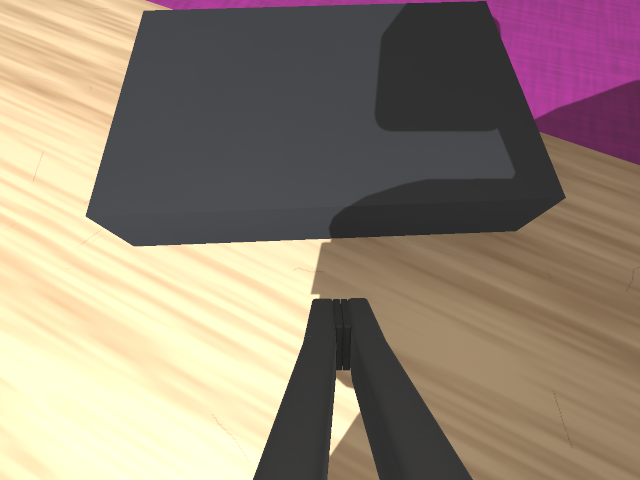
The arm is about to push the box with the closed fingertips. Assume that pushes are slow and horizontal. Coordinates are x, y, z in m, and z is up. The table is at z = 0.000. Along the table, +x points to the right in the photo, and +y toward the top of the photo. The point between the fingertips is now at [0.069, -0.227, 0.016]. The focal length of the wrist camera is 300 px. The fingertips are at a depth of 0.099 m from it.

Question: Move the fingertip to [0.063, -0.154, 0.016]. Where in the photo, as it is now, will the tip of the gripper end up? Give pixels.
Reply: [320, 142]

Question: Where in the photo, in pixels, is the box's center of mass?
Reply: [321, 115]

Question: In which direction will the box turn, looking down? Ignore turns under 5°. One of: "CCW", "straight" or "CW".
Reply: straight

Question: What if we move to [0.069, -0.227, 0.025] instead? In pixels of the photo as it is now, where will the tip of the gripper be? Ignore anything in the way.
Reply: [340, 315]
